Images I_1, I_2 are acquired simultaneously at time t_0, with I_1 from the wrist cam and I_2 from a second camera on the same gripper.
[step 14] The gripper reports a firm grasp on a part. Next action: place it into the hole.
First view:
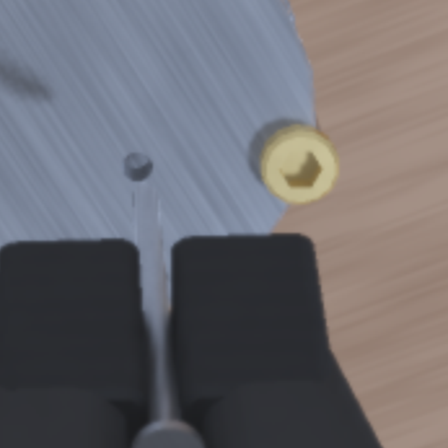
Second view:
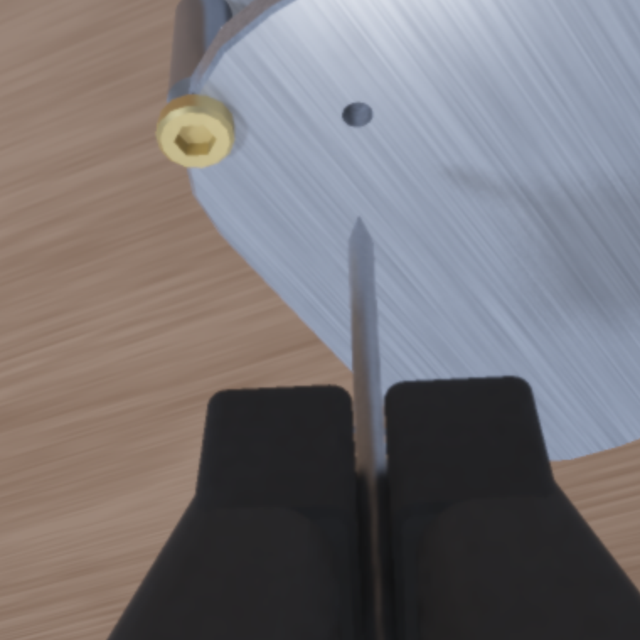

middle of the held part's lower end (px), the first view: (143, 182)
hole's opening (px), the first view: (137, 166)
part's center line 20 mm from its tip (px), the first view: (153, 288)
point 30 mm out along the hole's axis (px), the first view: (150, 322)
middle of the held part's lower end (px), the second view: (359, 217)
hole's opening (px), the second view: (357, 114)
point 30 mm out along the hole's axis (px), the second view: (372, 400)
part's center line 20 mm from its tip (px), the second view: (369, 419)
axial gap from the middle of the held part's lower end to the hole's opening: 9.6 mm
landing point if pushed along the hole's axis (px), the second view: (355, 137)
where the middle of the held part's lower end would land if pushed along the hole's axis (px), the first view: (139, 140)

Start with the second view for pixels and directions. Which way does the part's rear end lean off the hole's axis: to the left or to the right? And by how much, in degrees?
0°

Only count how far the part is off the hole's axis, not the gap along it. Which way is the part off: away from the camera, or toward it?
away

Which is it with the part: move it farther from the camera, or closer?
Move it closer to the camera, 2.2 mm.

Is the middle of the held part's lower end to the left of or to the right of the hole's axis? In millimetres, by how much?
0.3 mm left
